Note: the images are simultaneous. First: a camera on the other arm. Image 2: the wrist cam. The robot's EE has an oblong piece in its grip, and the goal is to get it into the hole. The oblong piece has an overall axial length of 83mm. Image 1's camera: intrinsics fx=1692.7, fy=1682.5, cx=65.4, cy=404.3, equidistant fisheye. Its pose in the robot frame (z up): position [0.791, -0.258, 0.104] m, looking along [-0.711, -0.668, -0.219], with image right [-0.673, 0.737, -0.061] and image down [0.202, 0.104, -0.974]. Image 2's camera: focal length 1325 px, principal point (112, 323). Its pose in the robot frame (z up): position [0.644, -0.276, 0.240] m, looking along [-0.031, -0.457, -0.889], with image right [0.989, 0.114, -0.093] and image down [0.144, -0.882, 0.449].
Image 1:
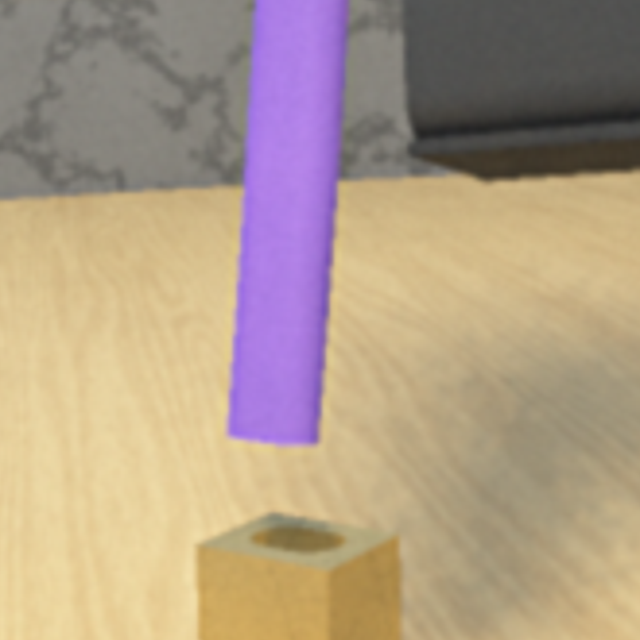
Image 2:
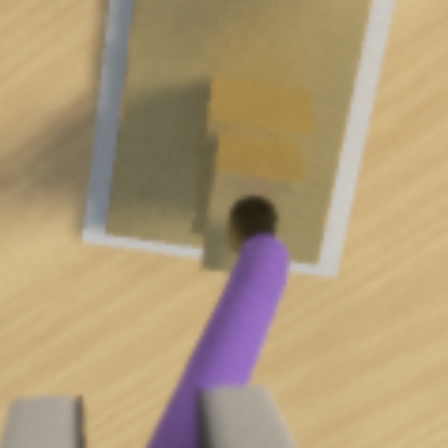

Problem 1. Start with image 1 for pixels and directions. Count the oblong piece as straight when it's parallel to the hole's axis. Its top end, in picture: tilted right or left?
right
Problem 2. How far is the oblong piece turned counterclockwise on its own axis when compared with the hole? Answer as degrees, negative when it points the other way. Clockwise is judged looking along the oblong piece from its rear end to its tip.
9
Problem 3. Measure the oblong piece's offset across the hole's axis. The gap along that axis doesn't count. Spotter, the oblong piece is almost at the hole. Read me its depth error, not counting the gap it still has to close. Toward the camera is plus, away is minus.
+0.9 mm
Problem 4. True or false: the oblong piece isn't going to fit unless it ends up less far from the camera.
False
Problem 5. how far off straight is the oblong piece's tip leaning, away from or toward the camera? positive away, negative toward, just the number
-8°
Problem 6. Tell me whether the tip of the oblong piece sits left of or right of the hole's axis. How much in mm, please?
2.3 mm left
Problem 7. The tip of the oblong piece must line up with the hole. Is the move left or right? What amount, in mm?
2.3 mm right
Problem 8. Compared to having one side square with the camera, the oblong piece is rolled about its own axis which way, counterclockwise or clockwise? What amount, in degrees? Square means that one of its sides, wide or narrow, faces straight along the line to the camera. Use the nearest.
26° clockwise
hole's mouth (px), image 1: (298, 539)
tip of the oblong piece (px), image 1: (272, 439)
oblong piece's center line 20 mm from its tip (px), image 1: (287, 239)
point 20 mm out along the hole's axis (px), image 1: (292, 346)
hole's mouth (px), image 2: (251, 227)
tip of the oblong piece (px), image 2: (264, 266)
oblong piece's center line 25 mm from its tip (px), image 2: (233, 337)
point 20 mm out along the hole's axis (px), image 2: (251, 282)
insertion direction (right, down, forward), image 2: [0.09, -0.45, 0.89]
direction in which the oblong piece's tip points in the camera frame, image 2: [0.26, -0.41, 0.88]
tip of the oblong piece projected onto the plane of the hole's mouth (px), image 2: (263, 236)
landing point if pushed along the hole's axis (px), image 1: (275, 542)
